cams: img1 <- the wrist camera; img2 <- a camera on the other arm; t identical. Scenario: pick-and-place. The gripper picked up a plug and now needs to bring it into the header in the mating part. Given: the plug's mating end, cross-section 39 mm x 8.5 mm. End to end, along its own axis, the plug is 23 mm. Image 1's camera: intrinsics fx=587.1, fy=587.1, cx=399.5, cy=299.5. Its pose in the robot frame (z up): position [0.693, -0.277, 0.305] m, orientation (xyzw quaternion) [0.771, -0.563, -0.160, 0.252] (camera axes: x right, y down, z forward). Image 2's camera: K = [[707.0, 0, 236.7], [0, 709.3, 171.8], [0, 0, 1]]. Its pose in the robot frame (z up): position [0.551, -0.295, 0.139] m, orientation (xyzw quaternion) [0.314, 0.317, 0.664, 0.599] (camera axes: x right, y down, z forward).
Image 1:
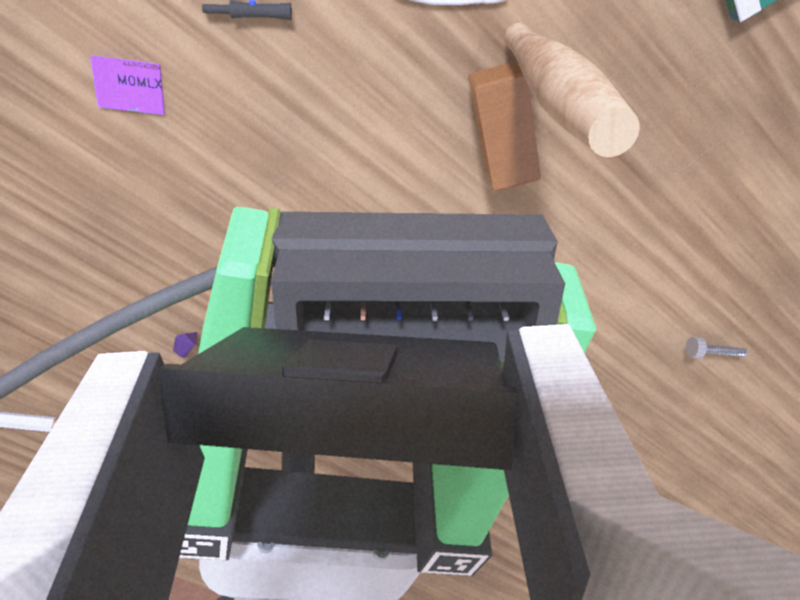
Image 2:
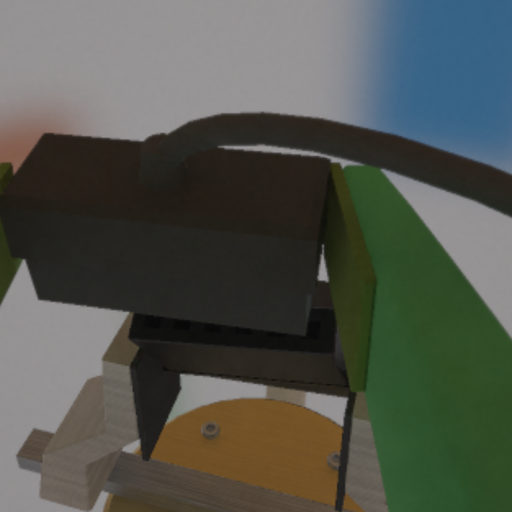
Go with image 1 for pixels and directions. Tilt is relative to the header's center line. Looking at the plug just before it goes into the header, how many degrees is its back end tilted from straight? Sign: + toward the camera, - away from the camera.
+23.1°

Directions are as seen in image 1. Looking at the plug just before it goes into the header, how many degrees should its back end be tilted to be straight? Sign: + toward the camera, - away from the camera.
-23.1°

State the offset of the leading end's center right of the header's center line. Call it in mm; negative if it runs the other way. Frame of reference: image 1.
-8.5

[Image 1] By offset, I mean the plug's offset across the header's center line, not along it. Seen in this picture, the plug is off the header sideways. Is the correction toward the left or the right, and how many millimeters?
Toward the right, 8.5 mm

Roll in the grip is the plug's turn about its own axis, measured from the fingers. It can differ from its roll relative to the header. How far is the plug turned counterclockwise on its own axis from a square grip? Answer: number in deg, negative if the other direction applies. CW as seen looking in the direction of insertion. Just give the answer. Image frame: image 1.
-5.7

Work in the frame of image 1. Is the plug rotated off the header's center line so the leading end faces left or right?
right

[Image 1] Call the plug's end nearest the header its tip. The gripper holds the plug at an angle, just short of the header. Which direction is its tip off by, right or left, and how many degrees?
Right, 7.2 degrees

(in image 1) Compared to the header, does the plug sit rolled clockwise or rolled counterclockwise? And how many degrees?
counterclockwise, 0.4 degrees
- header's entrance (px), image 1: (417, 323)
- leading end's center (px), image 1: (365, 361)
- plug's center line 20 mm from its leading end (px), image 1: (337, 408)
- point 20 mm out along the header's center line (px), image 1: (426, 408)
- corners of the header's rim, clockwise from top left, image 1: (294, 300), (540, 301), (532, 345), (298, 345)
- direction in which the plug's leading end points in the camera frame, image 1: [0.10, -0.18, 0.98]
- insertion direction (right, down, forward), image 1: [-0.03, -0.54, 0.84]
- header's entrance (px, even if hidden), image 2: (179, 282)
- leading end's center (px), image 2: (229, 324)
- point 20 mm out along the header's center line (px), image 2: (189, 353)
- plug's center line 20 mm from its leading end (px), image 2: (255, 354)
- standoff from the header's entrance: 9.3 mm
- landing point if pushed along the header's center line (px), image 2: (226, 289)
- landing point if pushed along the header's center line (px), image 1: (366, 325)

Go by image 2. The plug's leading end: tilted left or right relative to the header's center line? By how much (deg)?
left, 15.2 degrees
